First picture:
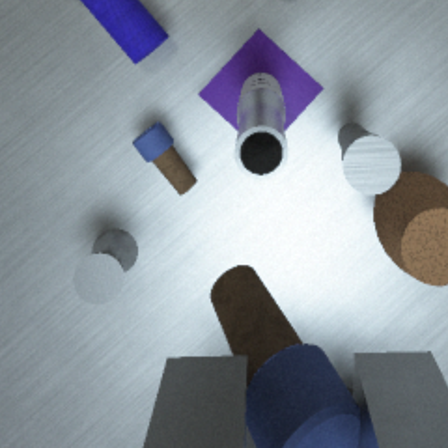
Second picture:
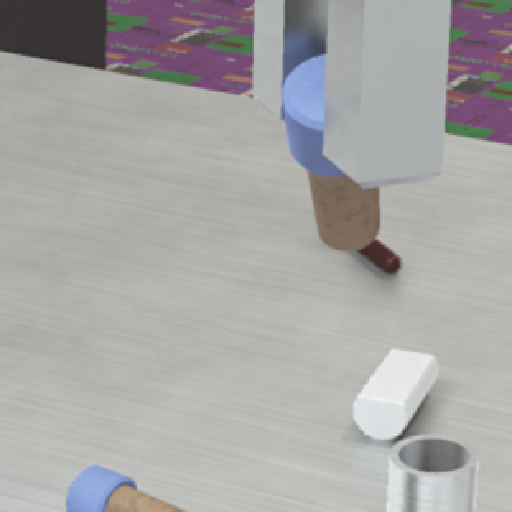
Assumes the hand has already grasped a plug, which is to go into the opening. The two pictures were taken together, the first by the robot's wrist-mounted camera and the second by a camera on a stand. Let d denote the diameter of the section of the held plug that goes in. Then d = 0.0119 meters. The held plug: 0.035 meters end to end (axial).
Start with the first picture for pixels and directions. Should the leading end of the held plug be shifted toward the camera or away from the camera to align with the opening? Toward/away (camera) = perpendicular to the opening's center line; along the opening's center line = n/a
Toward
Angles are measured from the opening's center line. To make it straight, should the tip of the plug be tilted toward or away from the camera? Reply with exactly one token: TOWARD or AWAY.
AWAY
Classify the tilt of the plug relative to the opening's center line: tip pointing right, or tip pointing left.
Left
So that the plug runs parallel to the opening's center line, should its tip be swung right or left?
Right
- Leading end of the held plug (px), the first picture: (234, 287)
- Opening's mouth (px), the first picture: (261, 153)
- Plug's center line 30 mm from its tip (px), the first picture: (305, 421)
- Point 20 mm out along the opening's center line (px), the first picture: (261, 174)
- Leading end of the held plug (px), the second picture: (349, 226)
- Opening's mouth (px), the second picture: (434, 455)
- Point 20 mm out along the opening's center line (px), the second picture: (439, 353)
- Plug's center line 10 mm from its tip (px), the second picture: (345, 189)
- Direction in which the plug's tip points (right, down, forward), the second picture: [-0.03, 0.69, 0.72]
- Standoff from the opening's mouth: 44.0 mm
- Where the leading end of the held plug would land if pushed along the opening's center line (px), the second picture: (339, 457)
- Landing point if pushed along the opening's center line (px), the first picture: (241, 208)
